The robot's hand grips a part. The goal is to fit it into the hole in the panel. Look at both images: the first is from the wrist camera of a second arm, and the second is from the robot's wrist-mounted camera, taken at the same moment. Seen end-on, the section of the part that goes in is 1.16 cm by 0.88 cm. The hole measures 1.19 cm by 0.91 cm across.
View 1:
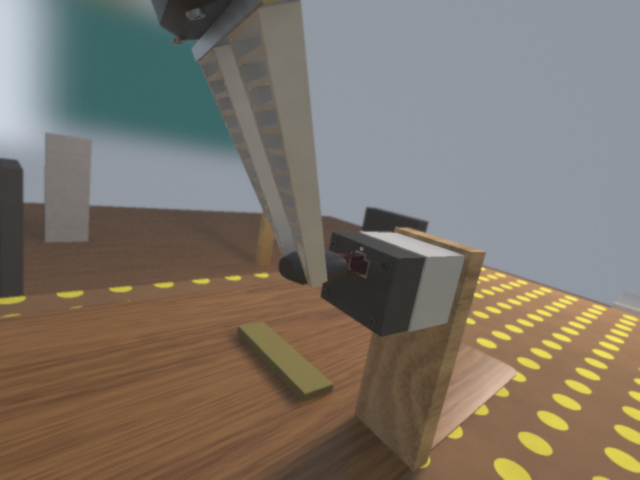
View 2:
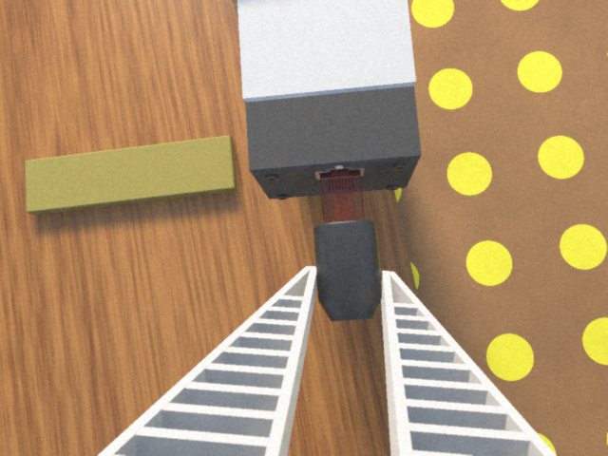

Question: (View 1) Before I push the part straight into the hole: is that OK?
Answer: Yes. It's lined up and straight, so push it straight in.
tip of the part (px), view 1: (358, 265)
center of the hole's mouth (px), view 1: (358, 265)
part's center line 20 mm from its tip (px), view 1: (327, 266)
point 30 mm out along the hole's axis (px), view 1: (310, 267)
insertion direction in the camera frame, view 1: [0.79, 0.01, 0.61]
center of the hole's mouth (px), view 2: (339, 173)
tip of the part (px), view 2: (340, 174)
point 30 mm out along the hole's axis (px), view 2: (348, 275)
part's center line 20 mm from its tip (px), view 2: (345, 241)
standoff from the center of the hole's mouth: 0.2 mm
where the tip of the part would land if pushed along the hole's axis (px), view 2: (340, 173)
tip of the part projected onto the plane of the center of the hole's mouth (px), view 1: (358, 265)
